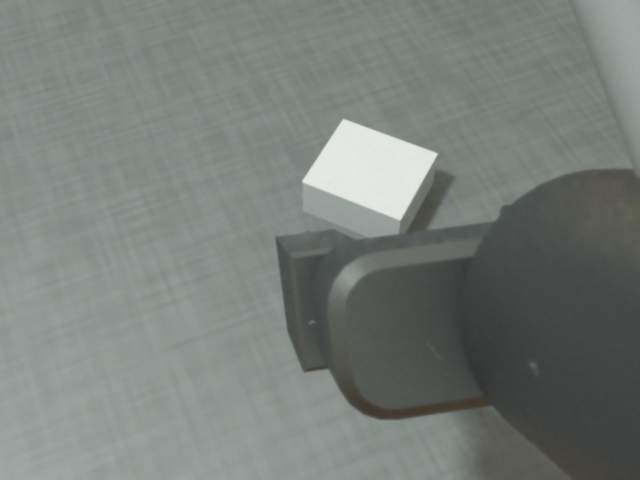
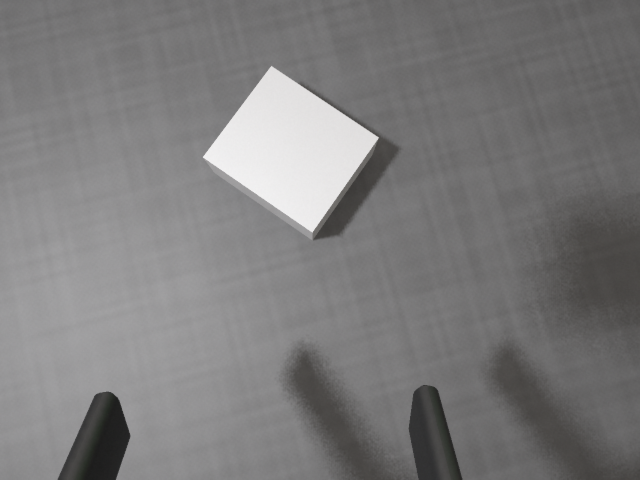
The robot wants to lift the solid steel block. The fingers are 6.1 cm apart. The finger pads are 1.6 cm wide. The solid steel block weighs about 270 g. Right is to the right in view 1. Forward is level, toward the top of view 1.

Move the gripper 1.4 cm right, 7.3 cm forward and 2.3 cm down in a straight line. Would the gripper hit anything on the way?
No.
